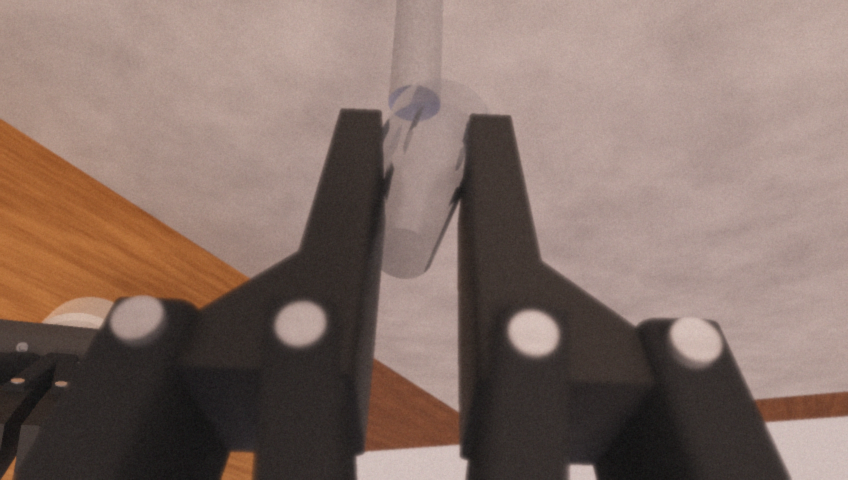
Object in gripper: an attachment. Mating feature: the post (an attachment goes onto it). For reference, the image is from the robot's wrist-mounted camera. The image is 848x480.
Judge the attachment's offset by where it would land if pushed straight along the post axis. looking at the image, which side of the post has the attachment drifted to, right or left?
right
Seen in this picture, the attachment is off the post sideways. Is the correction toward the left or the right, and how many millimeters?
Toward the left, 4.6 mm
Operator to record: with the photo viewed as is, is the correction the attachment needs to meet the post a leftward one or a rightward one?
Leftward
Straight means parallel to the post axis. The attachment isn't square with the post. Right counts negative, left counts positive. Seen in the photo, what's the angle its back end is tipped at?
7°
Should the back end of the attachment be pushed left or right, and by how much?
Right, 7°
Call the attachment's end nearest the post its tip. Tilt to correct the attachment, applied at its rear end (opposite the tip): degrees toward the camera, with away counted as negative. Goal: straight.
-25°
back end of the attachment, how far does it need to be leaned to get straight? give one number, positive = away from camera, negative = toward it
+25°
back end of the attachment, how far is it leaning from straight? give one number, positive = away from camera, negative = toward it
-25°
